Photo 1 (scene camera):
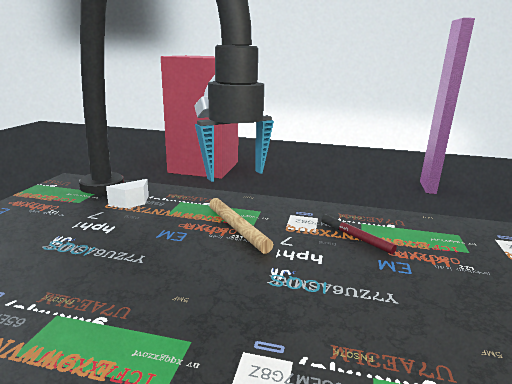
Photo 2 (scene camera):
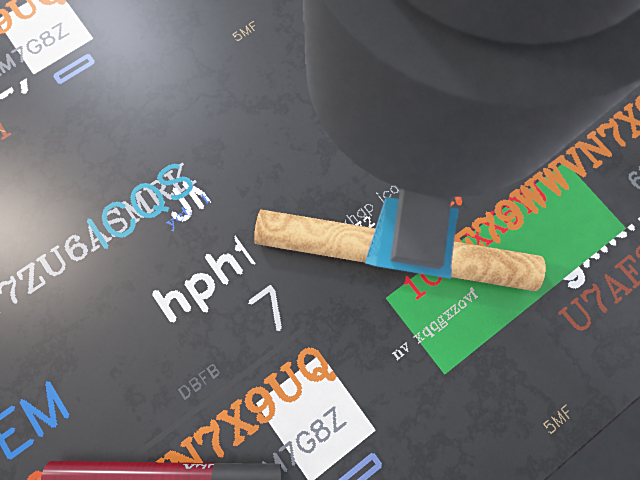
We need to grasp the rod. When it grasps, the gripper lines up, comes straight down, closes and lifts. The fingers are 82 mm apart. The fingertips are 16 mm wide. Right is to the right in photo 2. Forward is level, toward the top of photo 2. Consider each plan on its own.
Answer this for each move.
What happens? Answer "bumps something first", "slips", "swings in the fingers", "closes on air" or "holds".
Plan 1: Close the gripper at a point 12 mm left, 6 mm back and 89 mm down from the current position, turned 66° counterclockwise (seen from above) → bumps something first
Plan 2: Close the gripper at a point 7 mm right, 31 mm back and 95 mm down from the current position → holds
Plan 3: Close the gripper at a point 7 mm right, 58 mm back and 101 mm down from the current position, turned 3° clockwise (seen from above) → bumps something first
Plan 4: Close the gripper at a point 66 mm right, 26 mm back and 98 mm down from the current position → holds
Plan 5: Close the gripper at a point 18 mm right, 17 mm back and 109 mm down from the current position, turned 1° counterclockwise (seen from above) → bumps something first
